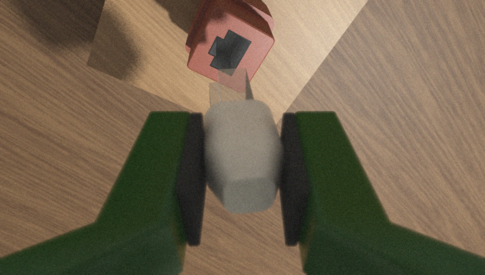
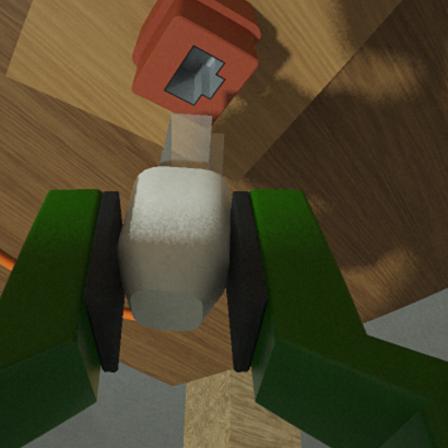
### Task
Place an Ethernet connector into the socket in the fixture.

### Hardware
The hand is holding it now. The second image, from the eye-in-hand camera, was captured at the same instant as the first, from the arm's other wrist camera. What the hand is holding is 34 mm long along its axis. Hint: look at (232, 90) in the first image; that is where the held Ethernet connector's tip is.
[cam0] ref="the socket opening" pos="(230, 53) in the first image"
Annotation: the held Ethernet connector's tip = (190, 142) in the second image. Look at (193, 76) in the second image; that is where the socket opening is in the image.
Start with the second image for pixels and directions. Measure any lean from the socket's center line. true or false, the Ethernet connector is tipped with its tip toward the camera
false
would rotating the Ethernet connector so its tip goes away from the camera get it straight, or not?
no
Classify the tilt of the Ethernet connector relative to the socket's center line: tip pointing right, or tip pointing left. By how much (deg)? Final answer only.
Right, 3 degrees
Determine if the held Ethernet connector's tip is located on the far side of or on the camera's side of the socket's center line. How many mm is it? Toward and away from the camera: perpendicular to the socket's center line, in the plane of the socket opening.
0 mm
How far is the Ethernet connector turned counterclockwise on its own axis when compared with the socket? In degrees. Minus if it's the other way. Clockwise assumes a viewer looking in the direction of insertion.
+30
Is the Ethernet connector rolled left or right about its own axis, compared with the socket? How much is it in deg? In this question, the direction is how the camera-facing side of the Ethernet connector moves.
Left, 30 degrees
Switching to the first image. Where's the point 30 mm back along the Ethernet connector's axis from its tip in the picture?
(246, 180)
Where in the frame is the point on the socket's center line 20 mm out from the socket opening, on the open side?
(232, 84)
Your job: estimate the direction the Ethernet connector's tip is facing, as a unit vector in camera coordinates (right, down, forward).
[-0.11, -0.62, 0.78]
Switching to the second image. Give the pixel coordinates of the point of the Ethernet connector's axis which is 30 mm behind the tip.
(170, 287)
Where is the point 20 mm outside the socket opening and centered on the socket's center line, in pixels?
(191, 130)
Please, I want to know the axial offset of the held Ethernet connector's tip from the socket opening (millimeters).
23 mm
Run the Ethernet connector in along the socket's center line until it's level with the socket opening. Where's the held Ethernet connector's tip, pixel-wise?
(194, 77)
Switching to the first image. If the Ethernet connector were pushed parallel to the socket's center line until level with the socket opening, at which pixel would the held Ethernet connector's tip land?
(230, 53)
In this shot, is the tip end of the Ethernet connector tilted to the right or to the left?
It's tilted to the left.
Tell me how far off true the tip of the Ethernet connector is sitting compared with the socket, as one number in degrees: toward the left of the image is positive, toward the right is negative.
3°
